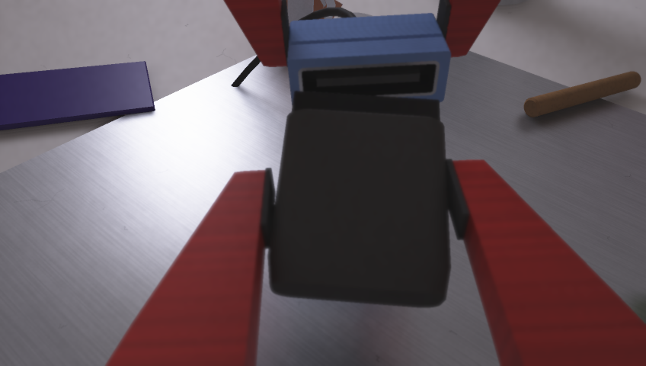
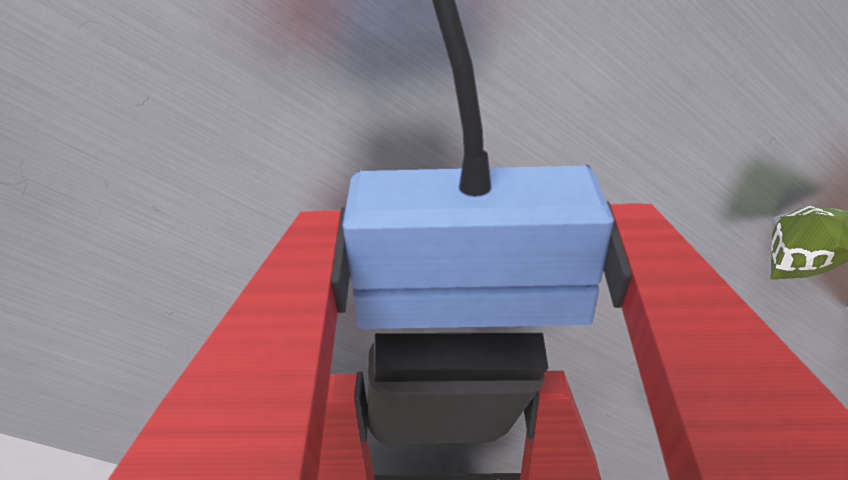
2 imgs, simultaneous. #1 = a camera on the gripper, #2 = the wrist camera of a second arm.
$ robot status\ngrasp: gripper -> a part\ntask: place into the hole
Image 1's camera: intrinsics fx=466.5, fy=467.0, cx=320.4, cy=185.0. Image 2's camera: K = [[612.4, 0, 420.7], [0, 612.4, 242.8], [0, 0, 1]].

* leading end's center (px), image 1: [365, 104]
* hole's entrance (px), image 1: [368, 81]
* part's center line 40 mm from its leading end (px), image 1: [357, 265]
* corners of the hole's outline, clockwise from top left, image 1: [301, 70], [436, 63], [432, 92], [303, 99]
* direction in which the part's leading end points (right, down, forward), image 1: [0.08, -0.89, 0.45]
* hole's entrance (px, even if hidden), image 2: [472, 296]
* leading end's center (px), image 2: [461, 350]
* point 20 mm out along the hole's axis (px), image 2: [470, 367]
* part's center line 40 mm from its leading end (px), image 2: [439, 412]
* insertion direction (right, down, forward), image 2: [-0.03, -0.78, -0.63]
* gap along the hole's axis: 12.8 mm
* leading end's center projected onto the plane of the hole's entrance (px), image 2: [461, 303]
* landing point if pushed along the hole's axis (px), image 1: [360, 76]
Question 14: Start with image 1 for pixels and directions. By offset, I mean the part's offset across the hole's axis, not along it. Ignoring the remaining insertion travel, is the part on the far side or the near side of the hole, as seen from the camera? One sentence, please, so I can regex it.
It is on the near side.
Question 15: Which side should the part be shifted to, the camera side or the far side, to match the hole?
The far side, 2.0 mm.
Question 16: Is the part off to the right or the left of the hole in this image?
The left
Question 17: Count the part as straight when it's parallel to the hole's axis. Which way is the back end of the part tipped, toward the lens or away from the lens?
Away from the lens
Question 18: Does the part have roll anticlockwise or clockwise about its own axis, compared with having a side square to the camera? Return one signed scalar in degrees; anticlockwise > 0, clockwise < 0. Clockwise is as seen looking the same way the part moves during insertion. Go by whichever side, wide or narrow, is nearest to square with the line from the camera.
-3
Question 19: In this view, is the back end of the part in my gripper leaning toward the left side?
Yes
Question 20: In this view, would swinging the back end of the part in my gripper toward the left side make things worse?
Yes
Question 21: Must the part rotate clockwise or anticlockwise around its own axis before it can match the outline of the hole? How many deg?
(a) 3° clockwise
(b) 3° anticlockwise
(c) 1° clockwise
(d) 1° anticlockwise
b
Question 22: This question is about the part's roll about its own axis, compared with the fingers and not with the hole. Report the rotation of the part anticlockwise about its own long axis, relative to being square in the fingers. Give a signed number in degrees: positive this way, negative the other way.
-2
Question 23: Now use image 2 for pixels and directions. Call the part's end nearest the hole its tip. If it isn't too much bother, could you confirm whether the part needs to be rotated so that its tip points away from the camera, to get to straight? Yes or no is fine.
Yes
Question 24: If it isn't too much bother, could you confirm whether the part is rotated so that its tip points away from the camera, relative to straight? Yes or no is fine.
No
